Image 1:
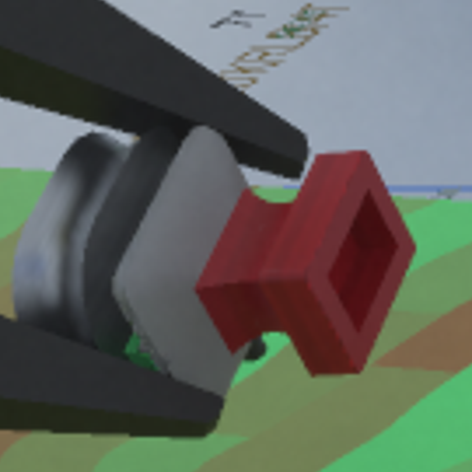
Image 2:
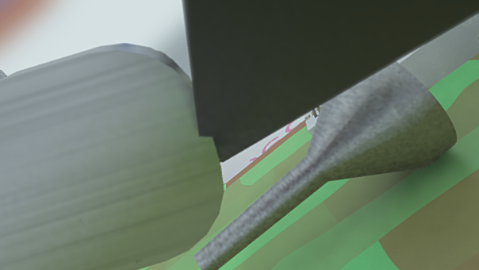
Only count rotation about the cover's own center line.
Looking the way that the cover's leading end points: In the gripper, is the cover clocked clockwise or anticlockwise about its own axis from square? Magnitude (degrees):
anticlockwise, 16.1°

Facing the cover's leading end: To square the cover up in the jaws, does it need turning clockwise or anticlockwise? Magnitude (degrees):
anticlockwise, 16.1°
